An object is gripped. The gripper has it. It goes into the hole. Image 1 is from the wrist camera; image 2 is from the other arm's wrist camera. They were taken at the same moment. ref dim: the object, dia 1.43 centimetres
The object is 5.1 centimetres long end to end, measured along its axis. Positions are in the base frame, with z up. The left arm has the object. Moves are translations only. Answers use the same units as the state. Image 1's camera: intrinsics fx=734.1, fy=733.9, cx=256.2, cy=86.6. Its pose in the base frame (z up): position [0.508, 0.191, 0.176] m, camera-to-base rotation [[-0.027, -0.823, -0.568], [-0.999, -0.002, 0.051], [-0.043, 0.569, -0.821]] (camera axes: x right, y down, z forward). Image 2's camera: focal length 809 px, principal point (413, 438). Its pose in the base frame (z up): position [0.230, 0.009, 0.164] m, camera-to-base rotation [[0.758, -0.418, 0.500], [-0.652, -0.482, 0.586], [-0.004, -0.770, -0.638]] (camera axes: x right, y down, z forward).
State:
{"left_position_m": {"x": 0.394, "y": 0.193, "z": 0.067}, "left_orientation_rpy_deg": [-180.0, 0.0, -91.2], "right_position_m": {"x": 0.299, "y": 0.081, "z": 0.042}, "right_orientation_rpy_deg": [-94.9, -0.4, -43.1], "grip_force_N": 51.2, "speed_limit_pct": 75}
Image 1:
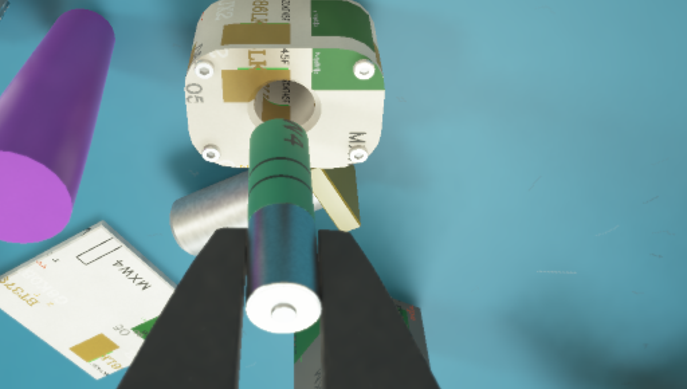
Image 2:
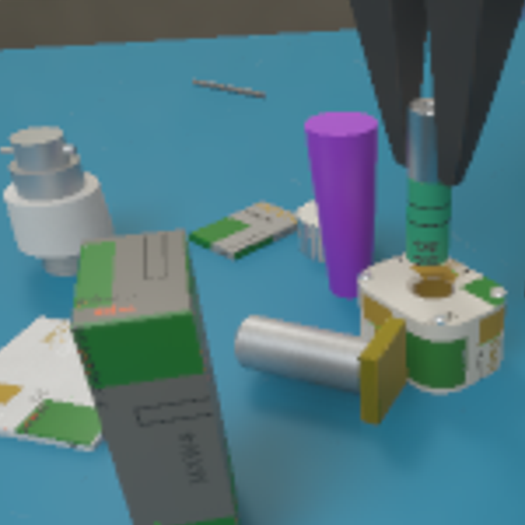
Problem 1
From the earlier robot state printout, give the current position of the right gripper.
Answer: {"x": 0.299, "y": 0.081, "z": 0.042}

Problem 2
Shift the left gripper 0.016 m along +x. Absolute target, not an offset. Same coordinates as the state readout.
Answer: {"x": 0.410, "y": 0.193, "z": 0.067}

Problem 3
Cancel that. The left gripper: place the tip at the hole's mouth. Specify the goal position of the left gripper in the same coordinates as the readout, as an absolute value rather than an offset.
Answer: {"x": 0.396, "y": 0.192, "z": 0.056}
